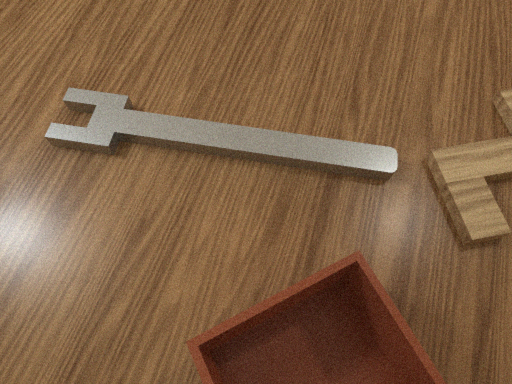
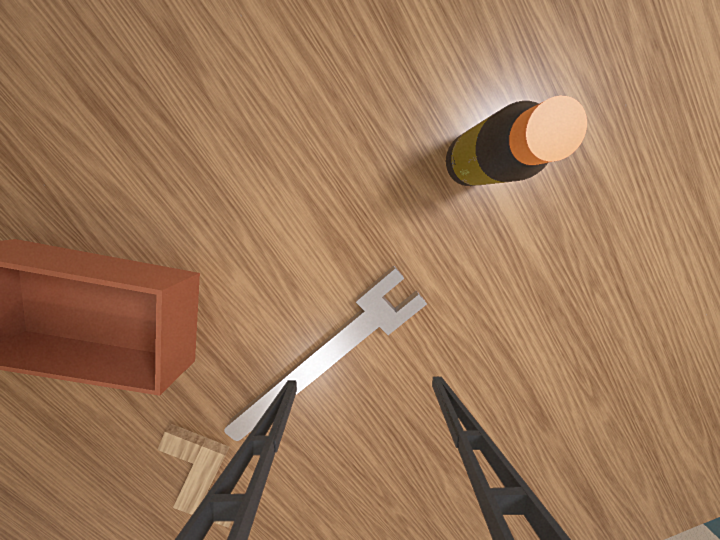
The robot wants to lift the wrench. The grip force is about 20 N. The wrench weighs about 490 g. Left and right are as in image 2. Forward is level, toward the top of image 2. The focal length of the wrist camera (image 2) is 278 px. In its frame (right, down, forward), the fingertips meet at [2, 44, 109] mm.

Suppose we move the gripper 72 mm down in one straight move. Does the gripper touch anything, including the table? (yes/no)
no
